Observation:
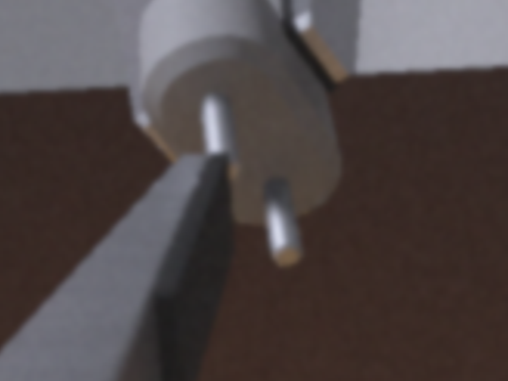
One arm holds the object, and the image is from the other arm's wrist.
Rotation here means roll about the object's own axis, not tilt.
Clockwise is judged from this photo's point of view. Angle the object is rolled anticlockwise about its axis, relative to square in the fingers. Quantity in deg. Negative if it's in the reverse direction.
-6.0

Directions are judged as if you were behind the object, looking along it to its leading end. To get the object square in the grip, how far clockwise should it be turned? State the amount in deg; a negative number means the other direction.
6.0

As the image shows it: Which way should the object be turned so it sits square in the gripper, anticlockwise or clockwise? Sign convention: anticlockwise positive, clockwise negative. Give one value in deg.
6.0
